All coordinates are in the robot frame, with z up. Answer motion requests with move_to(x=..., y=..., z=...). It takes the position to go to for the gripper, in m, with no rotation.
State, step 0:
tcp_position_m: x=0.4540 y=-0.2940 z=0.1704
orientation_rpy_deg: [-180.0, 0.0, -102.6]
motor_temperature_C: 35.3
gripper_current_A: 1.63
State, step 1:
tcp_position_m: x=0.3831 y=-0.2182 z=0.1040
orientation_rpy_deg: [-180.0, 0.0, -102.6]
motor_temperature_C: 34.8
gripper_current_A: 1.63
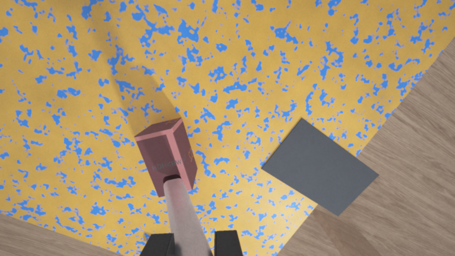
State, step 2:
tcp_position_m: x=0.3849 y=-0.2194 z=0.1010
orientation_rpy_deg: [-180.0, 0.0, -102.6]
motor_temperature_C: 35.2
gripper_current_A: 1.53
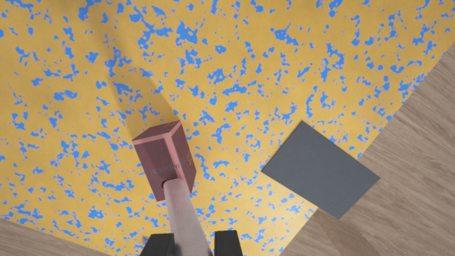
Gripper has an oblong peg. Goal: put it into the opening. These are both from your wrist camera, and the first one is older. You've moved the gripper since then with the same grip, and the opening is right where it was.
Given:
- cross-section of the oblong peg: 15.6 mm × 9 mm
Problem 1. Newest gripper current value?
1.53 A
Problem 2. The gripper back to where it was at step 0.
move_to(x=0.4540, y=-0.2940, z=0.1704)
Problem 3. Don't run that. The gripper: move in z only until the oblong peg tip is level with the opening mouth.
move_to(x=0.3849, y=-0.2194, z=0.0970)
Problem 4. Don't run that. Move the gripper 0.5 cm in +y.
move_to(x=0.3849, y=-0.2144, z=0.1010)
